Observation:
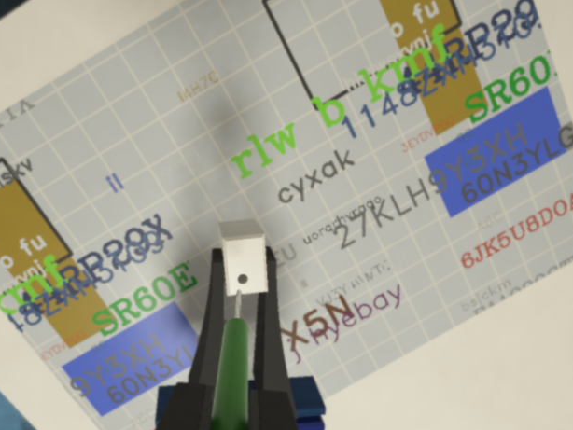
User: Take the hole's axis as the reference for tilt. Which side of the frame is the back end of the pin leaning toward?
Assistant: Left

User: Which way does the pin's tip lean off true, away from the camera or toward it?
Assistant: Away

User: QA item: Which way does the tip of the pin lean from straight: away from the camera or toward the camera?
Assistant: The tip leans 3° away from the camera.

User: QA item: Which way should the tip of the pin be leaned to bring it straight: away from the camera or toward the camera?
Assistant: The tip should be leaned 3° toward the camera.

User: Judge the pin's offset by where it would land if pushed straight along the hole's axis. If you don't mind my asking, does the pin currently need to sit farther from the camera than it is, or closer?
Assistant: farther

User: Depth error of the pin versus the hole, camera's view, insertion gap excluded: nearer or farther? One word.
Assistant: nearer

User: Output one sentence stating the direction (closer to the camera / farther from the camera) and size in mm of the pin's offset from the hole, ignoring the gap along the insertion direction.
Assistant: The pin is 3 mm closer to the camera.

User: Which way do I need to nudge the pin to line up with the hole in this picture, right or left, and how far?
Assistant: Right, 3 mm

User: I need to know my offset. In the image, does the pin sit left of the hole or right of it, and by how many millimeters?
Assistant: Left of it, 3 mm
